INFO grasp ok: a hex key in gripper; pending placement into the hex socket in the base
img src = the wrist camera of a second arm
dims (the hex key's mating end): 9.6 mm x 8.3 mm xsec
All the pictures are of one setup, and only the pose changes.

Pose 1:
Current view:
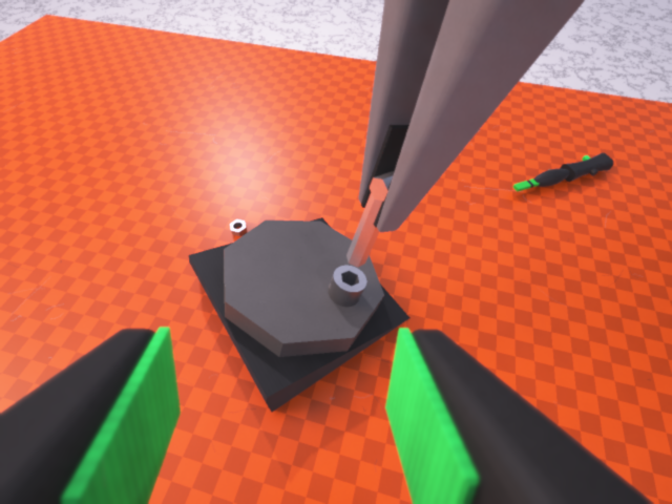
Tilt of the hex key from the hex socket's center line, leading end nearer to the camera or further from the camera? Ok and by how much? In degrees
2.7° further

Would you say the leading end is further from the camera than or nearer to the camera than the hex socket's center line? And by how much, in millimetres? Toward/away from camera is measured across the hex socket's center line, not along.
1 mm nearer

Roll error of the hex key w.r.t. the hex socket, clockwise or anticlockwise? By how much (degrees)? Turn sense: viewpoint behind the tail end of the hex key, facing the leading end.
4.8° anticlockwise

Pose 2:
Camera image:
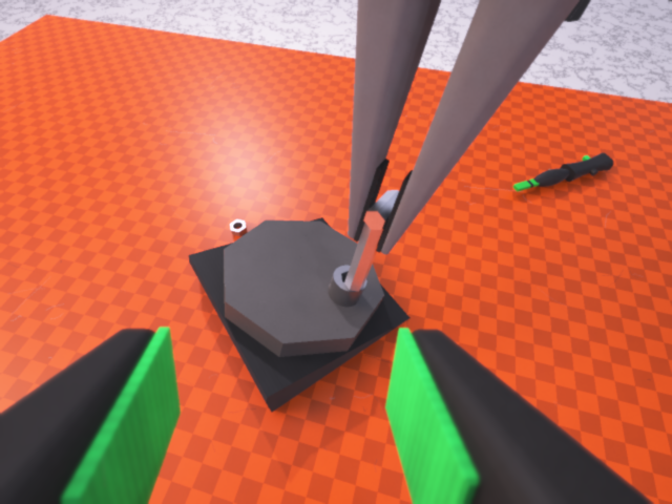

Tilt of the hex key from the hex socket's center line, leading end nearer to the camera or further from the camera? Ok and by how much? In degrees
0.2° nearer

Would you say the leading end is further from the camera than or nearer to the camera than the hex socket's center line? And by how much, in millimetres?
4 mm nearer

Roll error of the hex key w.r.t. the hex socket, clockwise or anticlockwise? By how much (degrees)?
22.9° anticlockwise

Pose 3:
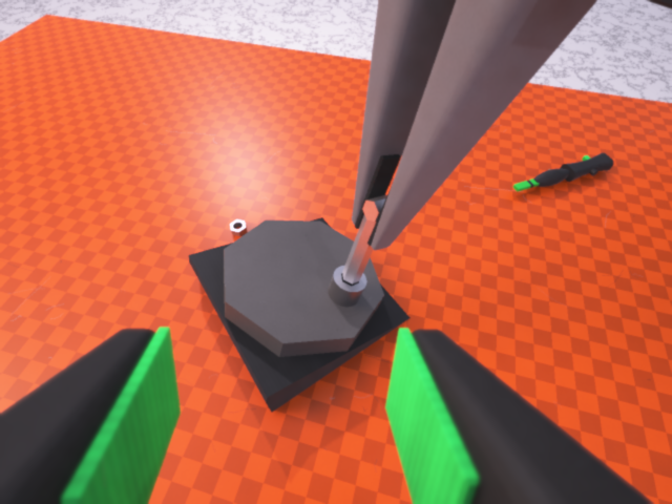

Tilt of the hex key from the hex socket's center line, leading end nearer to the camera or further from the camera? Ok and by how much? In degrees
0.1° nearer

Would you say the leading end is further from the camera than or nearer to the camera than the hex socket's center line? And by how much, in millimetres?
0 mm

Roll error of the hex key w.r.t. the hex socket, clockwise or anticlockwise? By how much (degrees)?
0.0°

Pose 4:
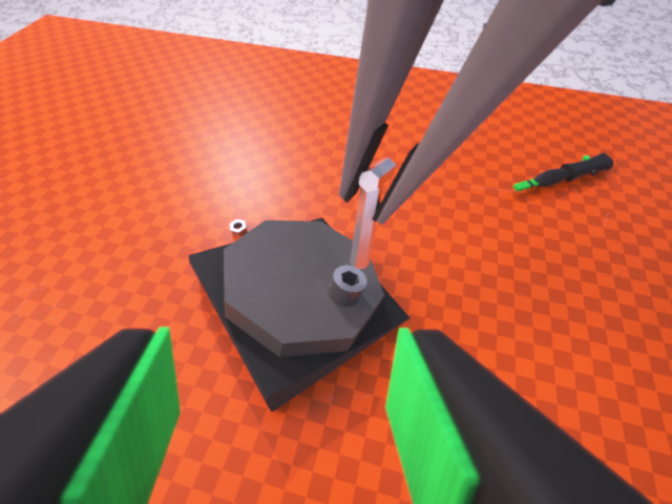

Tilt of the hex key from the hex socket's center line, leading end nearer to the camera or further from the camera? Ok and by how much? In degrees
8.4° nearer

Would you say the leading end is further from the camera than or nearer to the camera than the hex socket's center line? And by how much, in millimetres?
2 mm further

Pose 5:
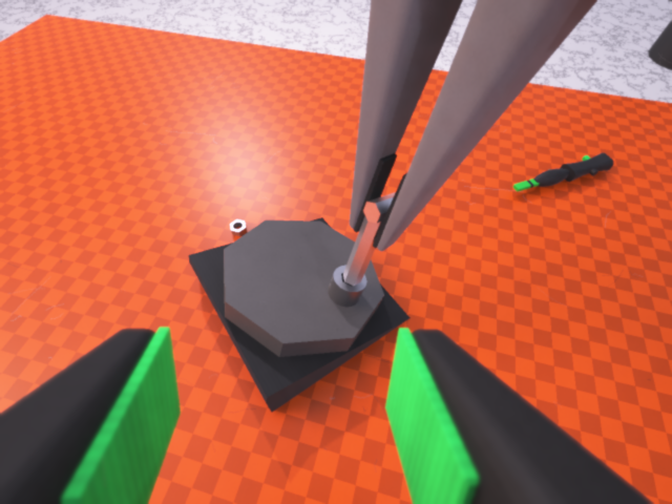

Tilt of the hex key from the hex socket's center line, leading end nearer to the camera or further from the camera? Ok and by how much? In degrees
0.0°

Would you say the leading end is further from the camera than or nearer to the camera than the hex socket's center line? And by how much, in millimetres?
2 mm nearer

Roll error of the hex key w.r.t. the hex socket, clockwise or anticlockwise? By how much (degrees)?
3.0° anticlockwise

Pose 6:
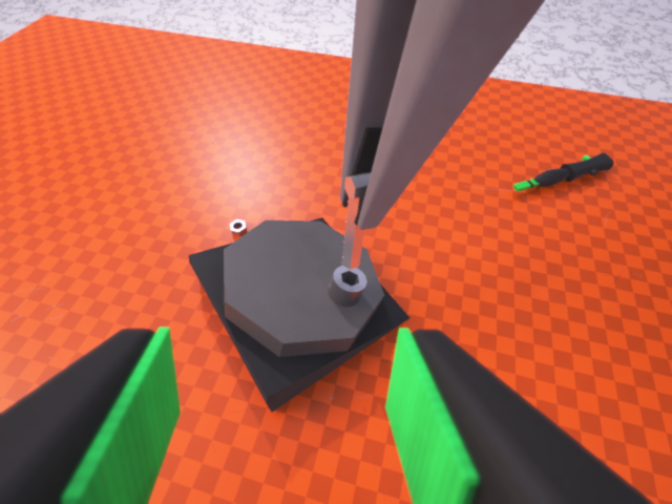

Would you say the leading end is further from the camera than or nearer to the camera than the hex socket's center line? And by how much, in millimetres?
1 mm further

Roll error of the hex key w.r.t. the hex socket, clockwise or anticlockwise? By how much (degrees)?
9.8° clockwise

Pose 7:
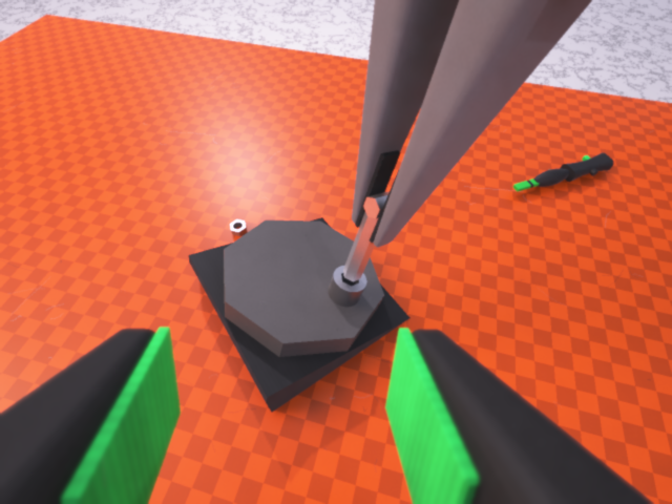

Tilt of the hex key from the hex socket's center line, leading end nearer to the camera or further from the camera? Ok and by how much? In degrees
0.0°

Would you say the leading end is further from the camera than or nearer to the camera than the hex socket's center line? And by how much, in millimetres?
0 mm

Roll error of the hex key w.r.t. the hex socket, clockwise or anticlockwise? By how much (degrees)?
0.0°

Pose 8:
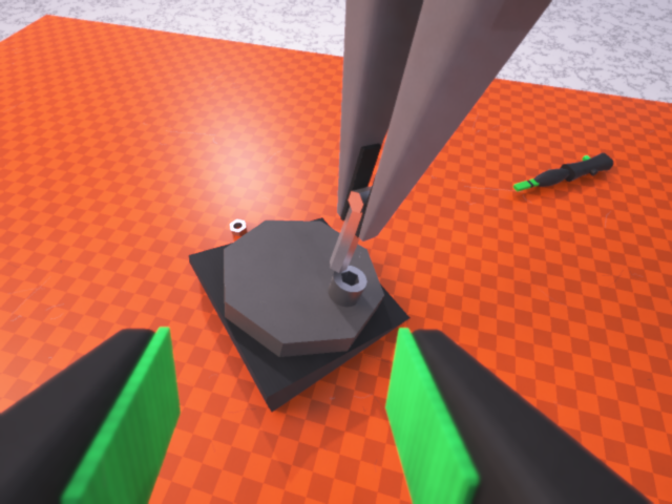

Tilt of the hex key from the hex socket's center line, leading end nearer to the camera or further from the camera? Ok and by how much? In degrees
3.0° further

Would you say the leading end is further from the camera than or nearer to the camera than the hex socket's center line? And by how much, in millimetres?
2 mm further

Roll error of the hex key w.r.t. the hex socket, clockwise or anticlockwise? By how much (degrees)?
0.0°
